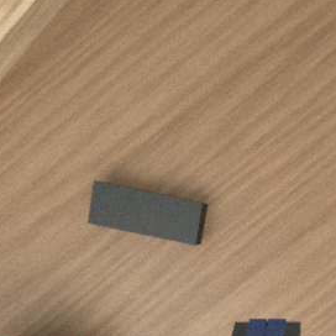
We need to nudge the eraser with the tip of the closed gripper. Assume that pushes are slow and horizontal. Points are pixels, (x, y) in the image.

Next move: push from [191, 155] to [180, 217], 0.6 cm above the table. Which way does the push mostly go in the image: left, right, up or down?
down

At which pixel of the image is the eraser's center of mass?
[149, 213]

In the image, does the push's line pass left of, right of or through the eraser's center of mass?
Right of it

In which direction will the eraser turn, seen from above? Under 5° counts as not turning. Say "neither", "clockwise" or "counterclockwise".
clockwise
